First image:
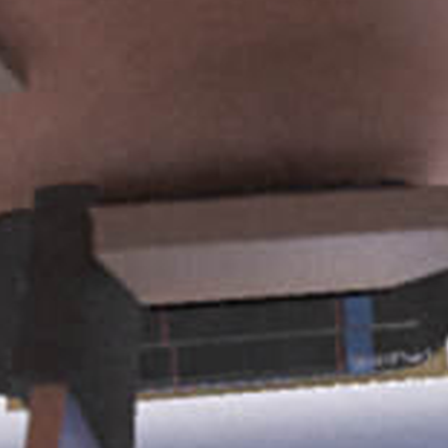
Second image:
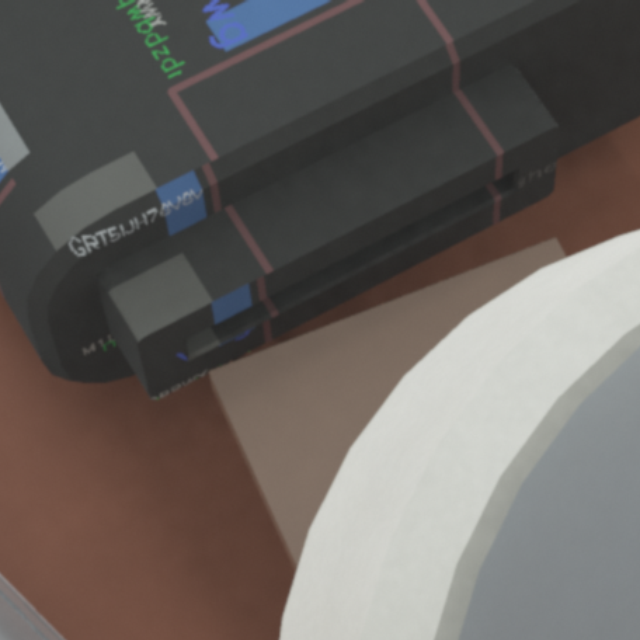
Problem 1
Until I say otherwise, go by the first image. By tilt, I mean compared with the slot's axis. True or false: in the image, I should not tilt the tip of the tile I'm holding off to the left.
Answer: True

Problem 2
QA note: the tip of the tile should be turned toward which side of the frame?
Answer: Right

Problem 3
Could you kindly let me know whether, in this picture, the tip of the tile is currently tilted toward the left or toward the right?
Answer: The tip is tilted toward the left.

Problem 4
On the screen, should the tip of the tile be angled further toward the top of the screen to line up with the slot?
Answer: No

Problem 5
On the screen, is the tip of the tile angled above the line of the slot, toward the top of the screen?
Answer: Yes

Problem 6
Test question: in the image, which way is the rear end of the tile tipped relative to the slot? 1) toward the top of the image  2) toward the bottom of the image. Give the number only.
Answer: 2
